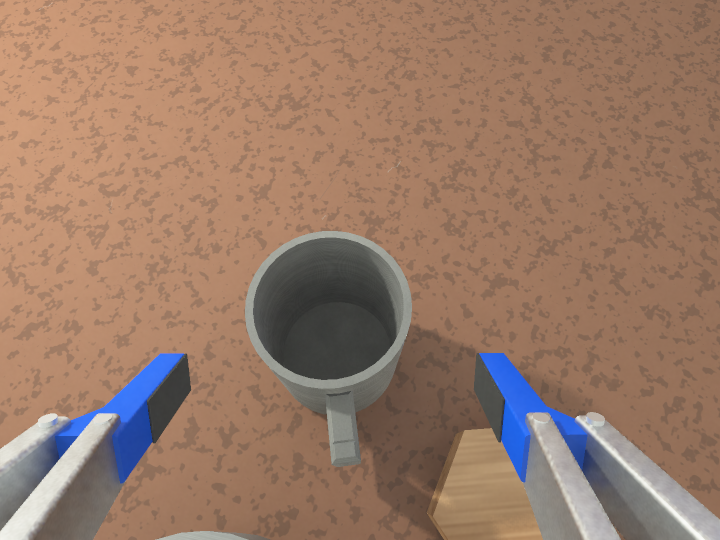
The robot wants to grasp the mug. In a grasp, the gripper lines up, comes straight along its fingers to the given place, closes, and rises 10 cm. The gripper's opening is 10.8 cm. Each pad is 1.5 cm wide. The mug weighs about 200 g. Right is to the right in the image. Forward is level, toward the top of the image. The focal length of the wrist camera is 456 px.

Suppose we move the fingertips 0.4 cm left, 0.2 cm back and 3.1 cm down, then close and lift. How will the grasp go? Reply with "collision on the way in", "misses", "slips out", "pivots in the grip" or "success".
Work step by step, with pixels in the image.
Open fingertips: [203, 390] and [450, 390]
Their height above the table: 7.3 cm
Way in: clear.
The fingers overlap it by 1.4 cm from their tips.
Width at the pads: 3.6 cm
Once gripped, the pads press on it head-on.
Weight: about 200 g
Center of mass: [335, 348]
The pads can hold that.
Answer: success

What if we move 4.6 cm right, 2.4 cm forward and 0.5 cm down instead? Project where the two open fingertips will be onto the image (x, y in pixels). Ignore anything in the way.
[314, 315] and [576, 314]

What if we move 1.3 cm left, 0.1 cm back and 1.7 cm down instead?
[171, 381] and [433, 381]

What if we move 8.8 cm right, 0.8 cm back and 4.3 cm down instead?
[411, 408] and [646, 407]
